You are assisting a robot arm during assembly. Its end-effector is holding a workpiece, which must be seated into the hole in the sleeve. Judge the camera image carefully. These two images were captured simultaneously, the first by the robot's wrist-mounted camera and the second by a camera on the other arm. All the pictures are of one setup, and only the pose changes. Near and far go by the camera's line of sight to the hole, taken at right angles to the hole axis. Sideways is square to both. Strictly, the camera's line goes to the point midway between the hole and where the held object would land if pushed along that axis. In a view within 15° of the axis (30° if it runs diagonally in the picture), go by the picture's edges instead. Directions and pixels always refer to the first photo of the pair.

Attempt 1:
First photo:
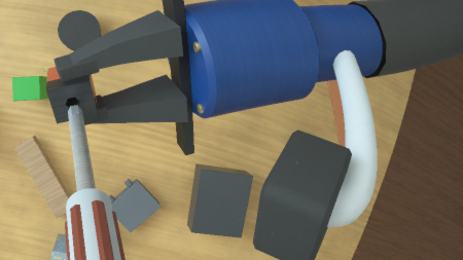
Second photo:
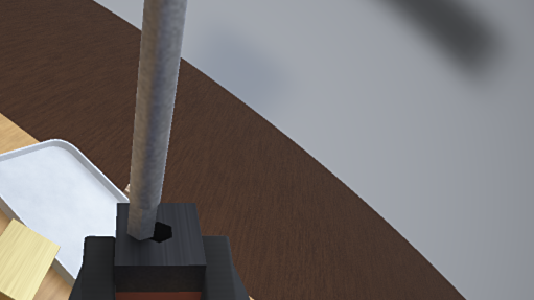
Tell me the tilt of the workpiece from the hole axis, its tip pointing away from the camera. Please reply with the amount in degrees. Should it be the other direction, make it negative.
4
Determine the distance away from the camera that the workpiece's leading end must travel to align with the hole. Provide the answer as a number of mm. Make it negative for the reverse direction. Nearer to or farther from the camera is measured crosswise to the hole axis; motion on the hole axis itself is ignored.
-4.0

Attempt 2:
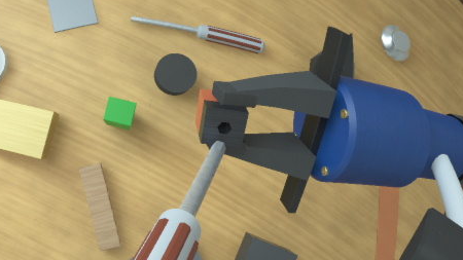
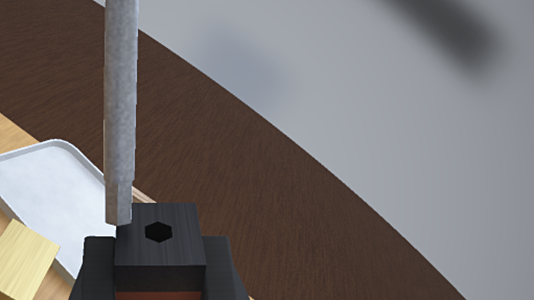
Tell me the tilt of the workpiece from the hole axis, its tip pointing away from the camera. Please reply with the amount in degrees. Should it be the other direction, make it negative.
11
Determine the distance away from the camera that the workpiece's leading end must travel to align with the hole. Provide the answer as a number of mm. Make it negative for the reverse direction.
-7.5

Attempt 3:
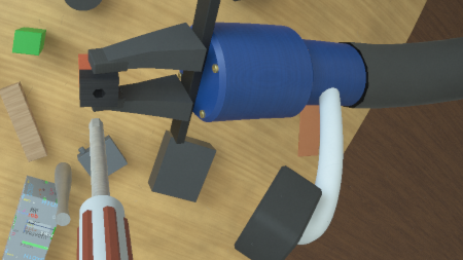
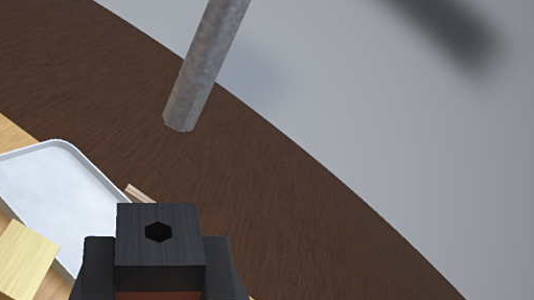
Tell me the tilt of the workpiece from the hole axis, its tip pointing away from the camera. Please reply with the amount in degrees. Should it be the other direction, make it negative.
18
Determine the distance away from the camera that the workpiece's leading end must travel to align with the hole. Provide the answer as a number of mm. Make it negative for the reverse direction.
2.9
